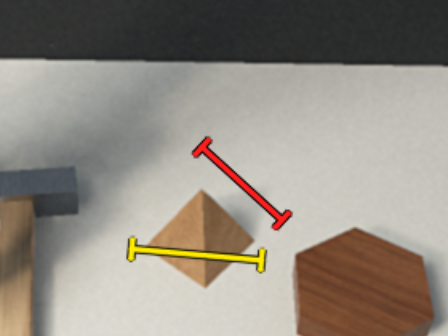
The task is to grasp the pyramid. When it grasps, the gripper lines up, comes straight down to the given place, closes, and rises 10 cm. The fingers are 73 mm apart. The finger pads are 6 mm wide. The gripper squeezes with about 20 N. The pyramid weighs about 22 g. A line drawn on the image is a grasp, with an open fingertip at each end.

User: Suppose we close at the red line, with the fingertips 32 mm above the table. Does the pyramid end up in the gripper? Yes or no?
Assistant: No
